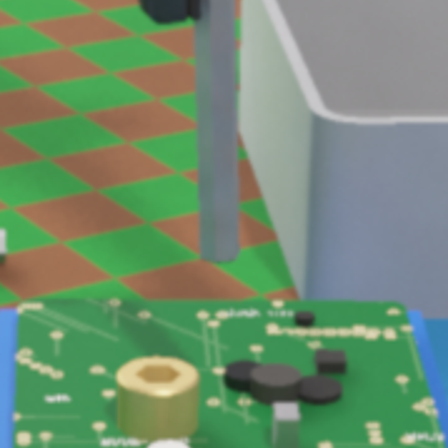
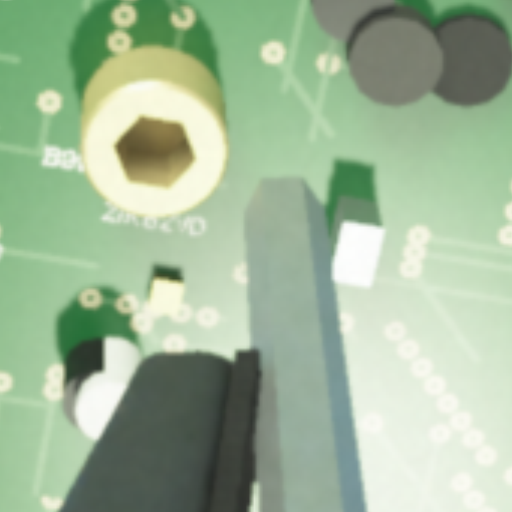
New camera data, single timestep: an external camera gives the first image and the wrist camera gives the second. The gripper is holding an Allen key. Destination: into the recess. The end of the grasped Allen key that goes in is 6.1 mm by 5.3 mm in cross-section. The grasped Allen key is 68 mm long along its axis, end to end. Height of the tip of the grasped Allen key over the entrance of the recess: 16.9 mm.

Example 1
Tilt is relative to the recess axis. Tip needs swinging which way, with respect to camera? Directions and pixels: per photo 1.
Away from the camera.

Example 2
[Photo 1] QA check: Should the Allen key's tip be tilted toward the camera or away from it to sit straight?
The tip should be tilted 5.2° away from the camera.

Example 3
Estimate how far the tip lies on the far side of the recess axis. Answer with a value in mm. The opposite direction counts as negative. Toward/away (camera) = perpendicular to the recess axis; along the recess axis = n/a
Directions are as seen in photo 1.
4.7

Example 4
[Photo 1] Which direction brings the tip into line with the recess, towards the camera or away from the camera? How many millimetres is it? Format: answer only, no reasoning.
towards, 4.7 mm

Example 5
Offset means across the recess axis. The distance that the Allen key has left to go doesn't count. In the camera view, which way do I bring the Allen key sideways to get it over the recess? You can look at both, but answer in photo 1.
To the left

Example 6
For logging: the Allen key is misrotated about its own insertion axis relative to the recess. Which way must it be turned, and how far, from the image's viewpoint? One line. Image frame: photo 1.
clockwise 15.2 degrees

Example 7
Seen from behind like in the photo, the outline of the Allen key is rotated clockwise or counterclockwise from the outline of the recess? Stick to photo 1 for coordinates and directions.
counterclockwise

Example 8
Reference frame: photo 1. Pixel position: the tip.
[219, 258]

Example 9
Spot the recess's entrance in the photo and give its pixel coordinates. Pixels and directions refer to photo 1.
[158, 374]

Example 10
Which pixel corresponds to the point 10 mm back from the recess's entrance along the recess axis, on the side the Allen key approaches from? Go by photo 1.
[158, 312]

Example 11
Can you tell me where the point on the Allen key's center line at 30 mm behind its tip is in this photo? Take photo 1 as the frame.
[215, 55]

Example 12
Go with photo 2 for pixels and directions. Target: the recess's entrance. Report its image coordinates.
[155, 152]

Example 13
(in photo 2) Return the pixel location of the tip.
[283, 208]

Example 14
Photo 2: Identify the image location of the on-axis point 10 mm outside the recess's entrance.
[155, 202]

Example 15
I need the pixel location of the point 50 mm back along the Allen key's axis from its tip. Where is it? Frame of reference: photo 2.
[310, 479]

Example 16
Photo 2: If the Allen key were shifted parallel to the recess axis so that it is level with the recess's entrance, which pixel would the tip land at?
[273, 124]

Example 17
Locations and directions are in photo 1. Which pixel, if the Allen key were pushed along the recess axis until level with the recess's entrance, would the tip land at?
[217, 361]

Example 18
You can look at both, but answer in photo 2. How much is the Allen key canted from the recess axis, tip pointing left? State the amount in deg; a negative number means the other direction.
-0.8

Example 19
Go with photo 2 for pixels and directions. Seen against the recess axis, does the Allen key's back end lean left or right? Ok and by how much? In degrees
left, 0.8 deg
